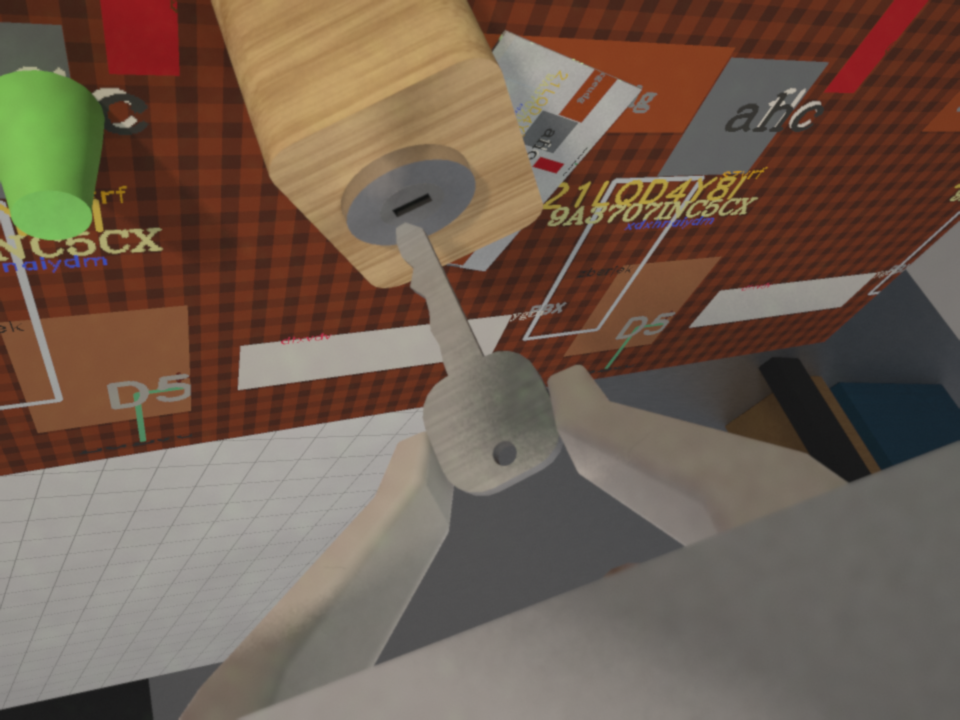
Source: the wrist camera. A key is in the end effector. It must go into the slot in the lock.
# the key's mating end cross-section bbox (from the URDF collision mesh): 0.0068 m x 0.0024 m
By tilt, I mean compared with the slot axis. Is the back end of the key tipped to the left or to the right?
right
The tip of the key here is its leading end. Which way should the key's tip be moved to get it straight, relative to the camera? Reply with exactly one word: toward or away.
toward
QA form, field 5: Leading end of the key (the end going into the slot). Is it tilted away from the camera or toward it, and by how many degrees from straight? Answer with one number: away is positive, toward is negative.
5°
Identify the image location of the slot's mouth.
[412, 205]
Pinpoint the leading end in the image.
[403, 228]
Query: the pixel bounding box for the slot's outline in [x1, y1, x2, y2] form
[391, 192, 432, 217]
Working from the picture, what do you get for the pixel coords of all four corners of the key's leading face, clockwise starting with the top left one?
[395, 228], [405, 222], [410, 228], [401, 234]
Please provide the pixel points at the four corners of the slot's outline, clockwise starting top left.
[391, 210], [428, 192], [432, 200], [397, 217]
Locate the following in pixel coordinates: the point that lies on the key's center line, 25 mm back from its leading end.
[452, 335]
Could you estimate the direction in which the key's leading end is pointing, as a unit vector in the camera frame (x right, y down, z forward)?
[-0.39, -0.82, 0.43]
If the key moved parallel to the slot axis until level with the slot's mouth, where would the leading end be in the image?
[396, 212]
